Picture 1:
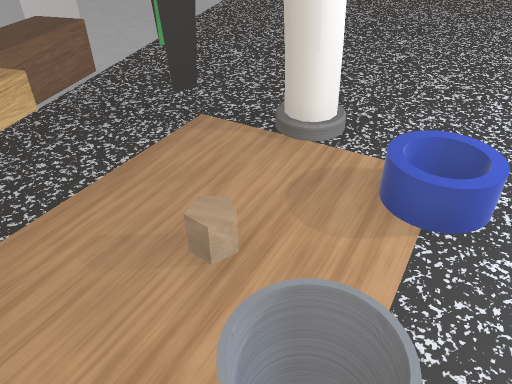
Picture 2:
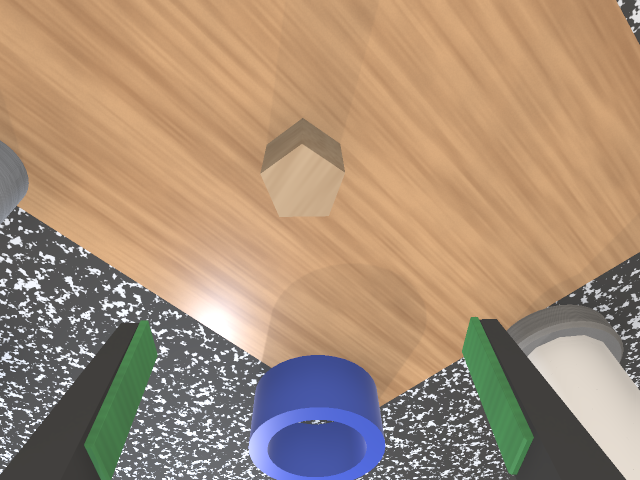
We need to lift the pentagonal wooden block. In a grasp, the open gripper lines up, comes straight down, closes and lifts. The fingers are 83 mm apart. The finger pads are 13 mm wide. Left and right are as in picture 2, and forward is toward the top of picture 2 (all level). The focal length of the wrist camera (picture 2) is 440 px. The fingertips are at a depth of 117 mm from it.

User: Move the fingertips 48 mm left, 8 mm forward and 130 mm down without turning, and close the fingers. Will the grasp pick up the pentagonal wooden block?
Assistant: No
